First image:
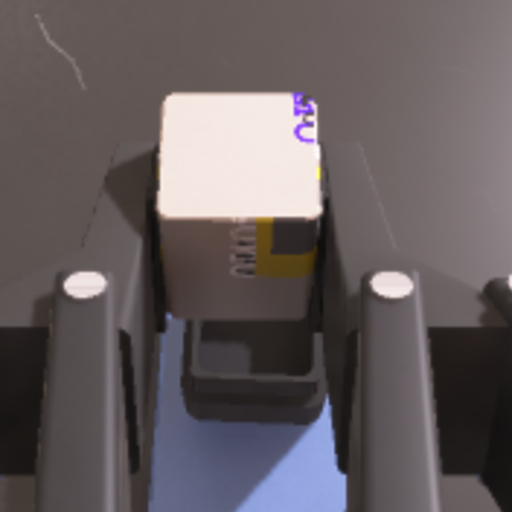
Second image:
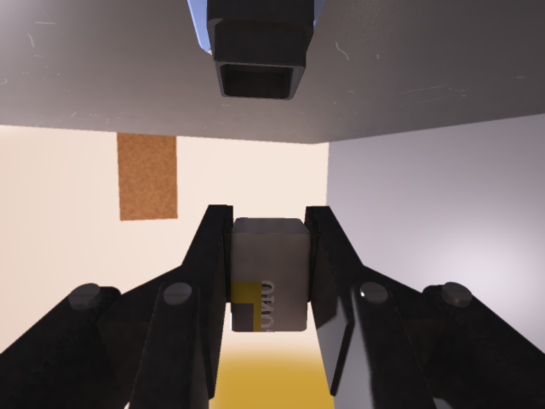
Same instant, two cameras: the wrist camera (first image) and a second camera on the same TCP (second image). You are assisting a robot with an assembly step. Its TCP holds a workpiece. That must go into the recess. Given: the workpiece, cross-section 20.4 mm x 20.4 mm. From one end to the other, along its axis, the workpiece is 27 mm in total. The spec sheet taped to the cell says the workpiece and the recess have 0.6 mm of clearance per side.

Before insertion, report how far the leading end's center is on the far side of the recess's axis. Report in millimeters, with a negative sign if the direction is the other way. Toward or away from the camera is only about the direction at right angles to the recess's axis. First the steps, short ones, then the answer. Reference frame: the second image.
The second image: leading end at [269, 224], recess at [258, 83]
The first image: leading end at [238, 259], recess at [257, 317]
Let g be the gap along the axis, d the offset away from the second image's camera, and s the offset to the right in the second image
s ≈ 3.7 mm
In the second image it looks 36.6 mm out along the axis: 0.92 g + 0.4 d - 0.01 s = 36.6
In the first image it looks 8.4 mm out along the axis: 0.31 g + 0.95 d - 0.08 s = 8.4
Solving: g = 41.8 mm, d = -4.5 mm
=> -4.5
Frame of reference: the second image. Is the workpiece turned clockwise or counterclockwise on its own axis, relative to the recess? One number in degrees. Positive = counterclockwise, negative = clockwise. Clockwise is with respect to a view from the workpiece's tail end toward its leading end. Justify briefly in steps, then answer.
Across its leading end, its midline runs from [233, 223] to [305, 224]
Matched to the recess, that would run from [233, 224] to [305, 224]
So it's rolled about 2° counterclockwise
=> 2
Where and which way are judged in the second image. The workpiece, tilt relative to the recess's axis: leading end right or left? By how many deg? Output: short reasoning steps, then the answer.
Leading end at [269, 224]
20 mm back along its center line: [268, 291]
If it were straight, that would be at [268, 295]
The difference has a component of 0.4 px left
At about 3.5 px/mm, that's 0.4 / 3.5 = 0.1 mm
Its tail end leans asin(0.1 / 20) = 0° that way
=> 0°
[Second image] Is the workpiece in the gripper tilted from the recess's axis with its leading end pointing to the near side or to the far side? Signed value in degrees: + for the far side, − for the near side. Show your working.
Leading end at [269, 224]
20 mm back along its center line: [268, 291]
If it were straight, that would be at [268, 295]
The difference has a component of 3.3 px to the far side
At about 0.98 px/mm, that's 3.3 / 0.98 = 3.4 mm
Its tail end leans asin(3.4 / 20) = 10° that way, so its leading end points to the near side
=> -10
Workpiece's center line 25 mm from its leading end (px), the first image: [238, 159]
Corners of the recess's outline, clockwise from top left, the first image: [203, 261], [314, 265], [314, 376], [196, 371]
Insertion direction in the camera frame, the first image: [0.00, 0.48, 0.88]
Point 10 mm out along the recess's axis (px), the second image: [258, 116]
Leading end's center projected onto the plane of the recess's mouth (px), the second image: [271, 77]
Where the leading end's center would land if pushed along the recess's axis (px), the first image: [238, 340]
